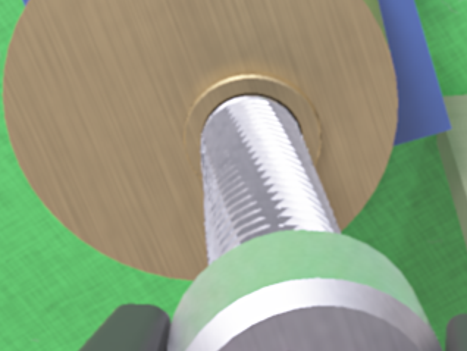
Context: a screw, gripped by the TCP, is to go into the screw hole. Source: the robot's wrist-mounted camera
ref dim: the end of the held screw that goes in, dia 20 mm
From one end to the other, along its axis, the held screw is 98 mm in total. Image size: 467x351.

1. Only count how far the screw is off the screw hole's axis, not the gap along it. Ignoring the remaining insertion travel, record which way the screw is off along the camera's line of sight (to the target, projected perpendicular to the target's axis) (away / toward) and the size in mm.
Toward, 5.0 mm
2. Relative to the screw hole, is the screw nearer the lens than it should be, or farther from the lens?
Nearer
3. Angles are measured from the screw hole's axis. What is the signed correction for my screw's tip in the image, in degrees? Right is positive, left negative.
6°
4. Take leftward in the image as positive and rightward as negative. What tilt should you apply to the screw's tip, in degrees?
-6°
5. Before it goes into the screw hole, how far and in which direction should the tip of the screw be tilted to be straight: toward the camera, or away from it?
7° toward the camera
